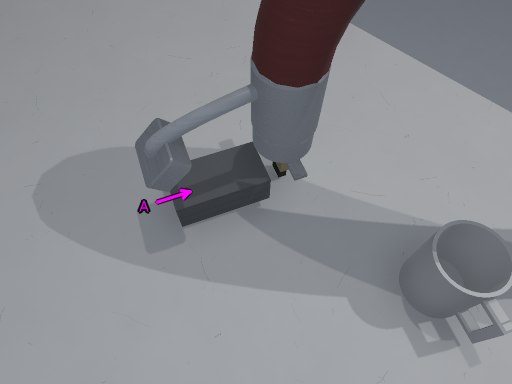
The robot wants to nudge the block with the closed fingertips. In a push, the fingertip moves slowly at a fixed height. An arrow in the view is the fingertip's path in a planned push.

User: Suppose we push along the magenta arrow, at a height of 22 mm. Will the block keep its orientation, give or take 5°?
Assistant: Yes.

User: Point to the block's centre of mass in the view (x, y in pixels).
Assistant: (217, 183)
